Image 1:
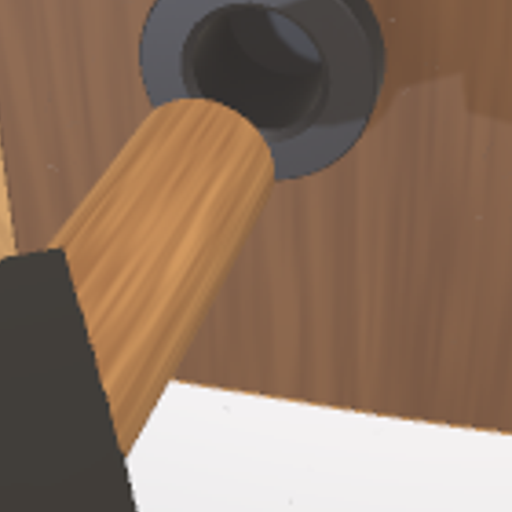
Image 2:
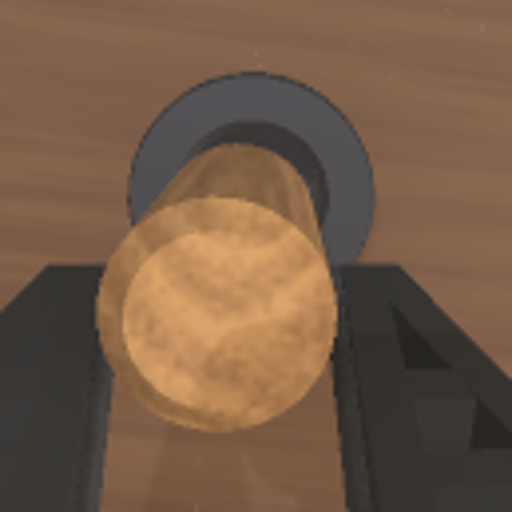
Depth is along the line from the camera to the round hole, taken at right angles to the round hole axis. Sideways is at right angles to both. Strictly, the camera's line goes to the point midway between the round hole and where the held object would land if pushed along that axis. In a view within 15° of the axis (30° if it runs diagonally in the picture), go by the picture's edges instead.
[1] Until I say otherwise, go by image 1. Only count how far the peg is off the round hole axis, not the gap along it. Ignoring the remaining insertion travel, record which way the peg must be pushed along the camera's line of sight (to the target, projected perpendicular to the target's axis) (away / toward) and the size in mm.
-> Toward, 1 mm
